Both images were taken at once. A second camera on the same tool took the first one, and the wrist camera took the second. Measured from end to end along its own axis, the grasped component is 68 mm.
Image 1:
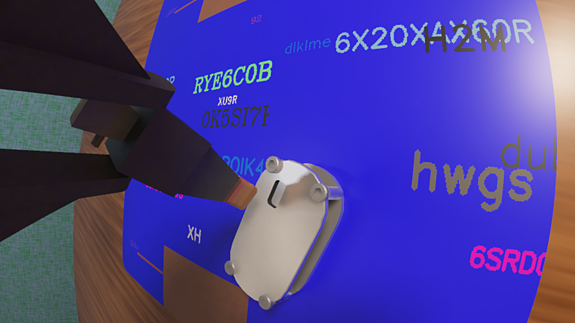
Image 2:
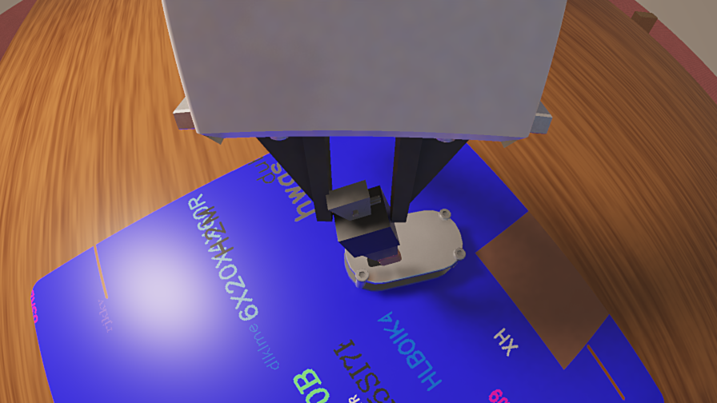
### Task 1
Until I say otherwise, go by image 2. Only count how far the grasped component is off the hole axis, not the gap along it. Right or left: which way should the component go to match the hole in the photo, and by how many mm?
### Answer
Left, 6 mm

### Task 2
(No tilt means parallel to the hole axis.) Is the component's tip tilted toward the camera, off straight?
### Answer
No.

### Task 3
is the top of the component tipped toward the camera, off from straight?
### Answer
yes

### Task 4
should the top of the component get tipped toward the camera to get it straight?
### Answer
no

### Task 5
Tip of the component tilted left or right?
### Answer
Right

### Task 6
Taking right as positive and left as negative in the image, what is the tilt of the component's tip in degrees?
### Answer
17°

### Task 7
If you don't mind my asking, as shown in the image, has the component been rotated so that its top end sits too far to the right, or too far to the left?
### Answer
Its top end sits 17° too far to the left.

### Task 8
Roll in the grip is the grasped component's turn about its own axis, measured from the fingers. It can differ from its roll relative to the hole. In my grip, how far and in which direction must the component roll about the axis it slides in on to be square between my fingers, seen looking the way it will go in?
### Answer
12° clockwise

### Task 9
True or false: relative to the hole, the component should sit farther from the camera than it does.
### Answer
True
